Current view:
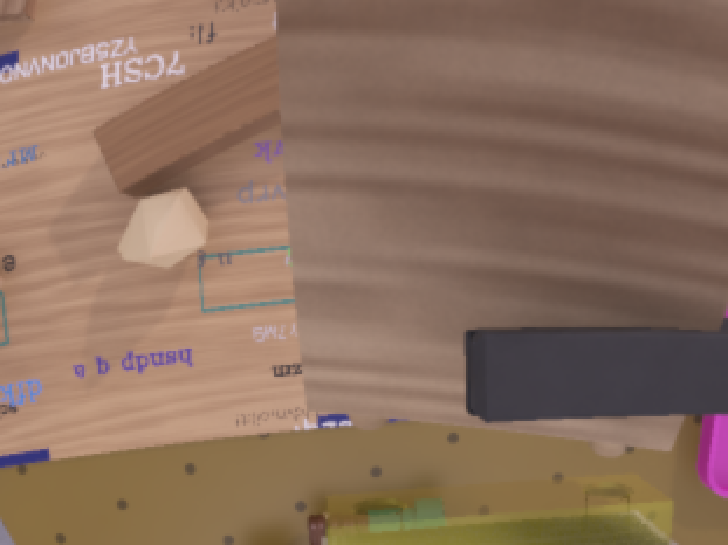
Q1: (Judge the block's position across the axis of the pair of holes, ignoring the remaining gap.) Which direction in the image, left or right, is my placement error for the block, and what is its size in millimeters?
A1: Left, 1.1 mm
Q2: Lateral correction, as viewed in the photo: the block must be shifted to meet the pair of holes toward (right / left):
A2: Right
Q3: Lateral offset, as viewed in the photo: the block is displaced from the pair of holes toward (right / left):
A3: Left
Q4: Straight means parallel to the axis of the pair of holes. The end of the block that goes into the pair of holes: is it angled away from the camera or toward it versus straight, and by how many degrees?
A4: Away from the camera, 34°
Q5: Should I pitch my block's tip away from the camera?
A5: No.
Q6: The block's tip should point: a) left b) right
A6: b
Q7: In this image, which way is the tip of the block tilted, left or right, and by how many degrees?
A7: Left, 6 degrees
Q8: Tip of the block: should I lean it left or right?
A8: Right.
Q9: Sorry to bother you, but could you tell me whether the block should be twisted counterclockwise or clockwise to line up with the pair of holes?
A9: Counterclockwise
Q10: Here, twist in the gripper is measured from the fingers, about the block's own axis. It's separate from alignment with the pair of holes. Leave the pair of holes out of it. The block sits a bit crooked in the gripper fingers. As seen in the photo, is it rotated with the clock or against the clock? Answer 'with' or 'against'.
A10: with
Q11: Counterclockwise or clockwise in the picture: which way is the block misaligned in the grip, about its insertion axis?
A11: clockwise
